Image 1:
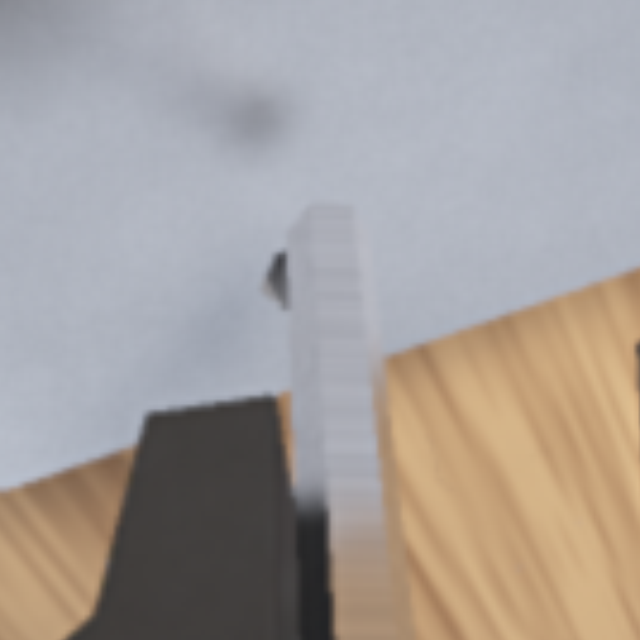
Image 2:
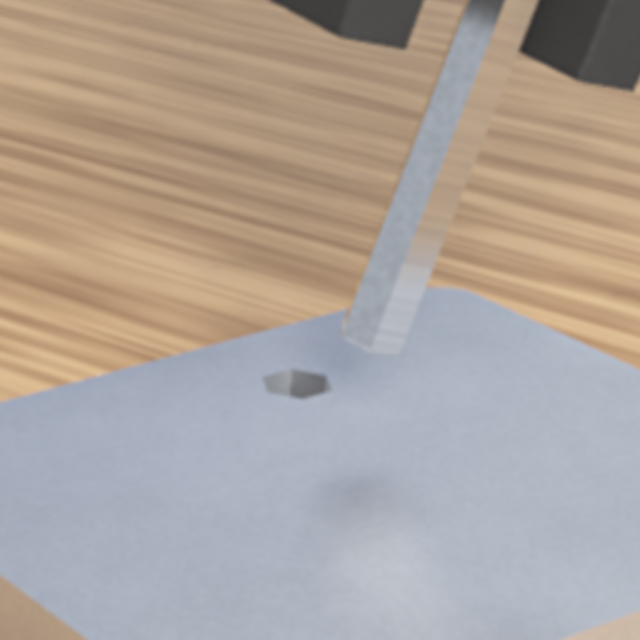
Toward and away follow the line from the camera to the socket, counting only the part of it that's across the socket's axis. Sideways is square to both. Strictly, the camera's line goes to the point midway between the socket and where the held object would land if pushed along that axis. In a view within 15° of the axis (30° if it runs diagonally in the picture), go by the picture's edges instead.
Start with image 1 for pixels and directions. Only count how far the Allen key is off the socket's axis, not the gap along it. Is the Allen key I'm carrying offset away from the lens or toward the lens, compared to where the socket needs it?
It's offset toward the lens.
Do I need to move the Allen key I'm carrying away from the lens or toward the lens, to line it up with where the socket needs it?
I need to move it away from the lens.
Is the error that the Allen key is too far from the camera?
No
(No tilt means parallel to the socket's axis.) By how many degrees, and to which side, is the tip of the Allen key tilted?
15° to the right
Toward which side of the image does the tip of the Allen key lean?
Right
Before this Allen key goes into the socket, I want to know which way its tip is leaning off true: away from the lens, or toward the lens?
Away from the lens
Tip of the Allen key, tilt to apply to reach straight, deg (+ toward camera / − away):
11°
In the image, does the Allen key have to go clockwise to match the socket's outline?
No.
